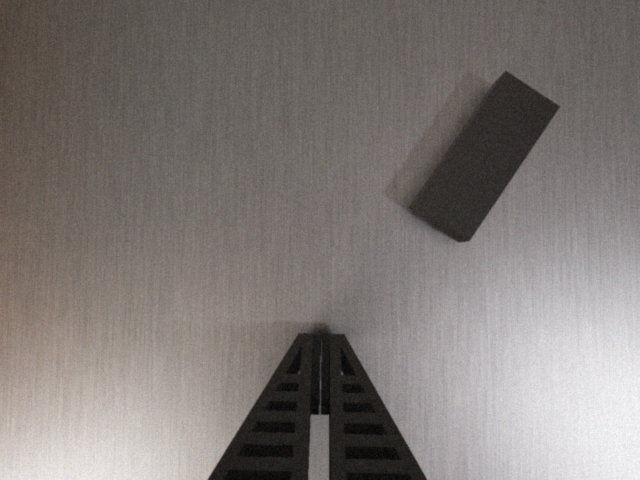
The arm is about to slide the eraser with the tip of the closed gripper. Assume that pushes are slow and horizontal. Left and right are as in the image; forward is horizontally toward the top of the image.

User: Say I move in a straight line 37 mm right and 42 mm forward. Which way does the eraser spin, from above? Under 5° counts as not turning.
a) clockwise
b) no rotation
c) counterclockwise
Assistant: b
